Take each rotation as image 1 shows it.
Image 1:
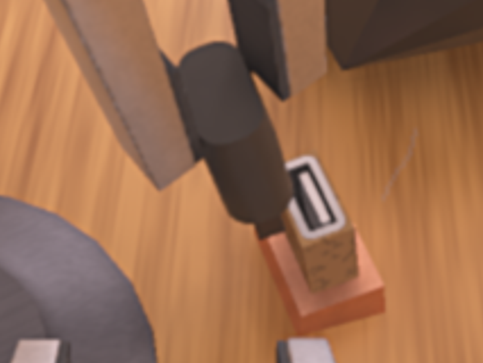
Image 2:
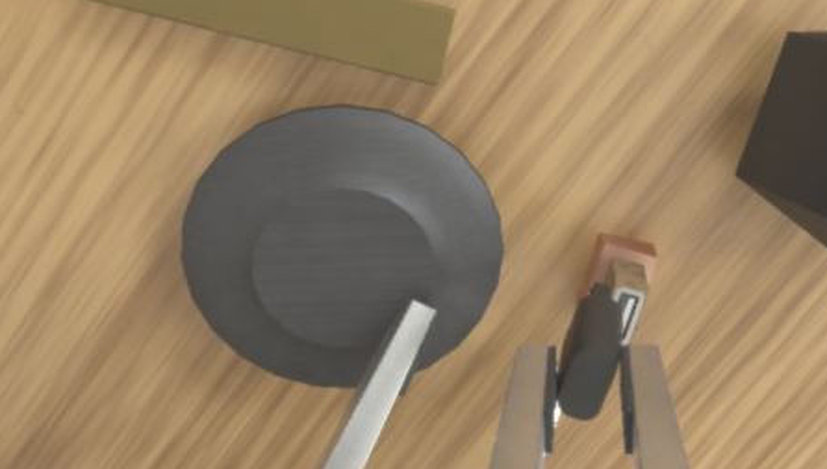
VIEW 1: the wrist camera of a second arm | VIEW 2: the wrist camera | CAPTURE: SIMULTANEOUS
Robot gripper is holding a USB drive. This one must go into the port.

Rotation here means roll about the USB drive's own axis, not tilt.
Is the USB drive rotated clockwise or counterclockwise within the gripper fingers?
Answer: clockwise

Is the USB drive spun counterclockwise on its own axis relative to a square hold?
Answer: no

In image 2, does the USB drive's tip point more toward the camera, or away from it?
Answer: away
